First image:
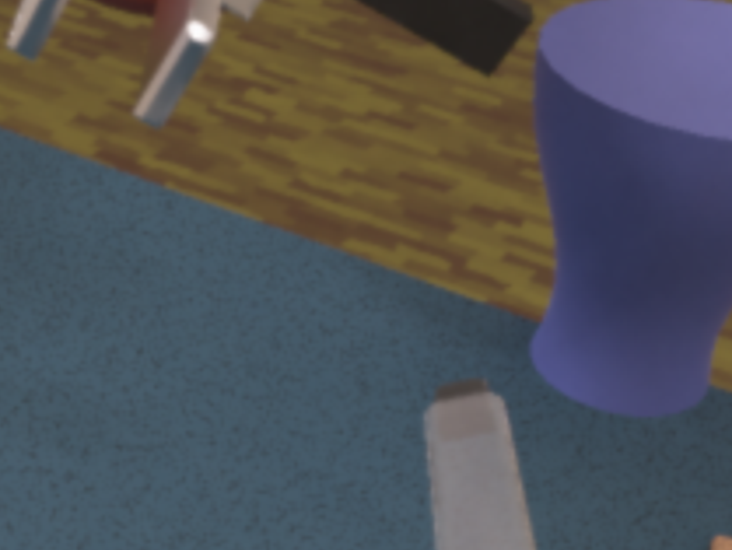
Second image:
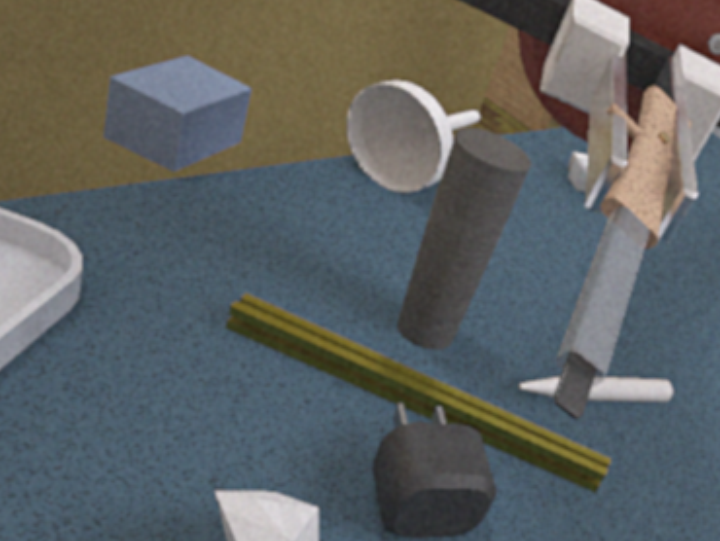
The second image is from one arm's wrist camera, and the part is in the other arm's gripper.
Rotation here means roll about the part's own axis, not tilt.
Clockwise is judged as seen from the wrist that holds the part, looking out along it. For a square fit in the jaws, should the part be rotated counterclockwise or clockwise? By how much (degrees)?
clockwise, 17°

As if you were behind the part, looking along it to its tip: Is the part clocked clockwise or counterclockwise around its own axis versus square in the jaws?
counterclockwise

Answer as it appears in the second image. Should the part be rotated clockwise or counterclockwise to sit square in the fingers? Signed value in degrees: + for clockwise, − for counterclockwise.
-17
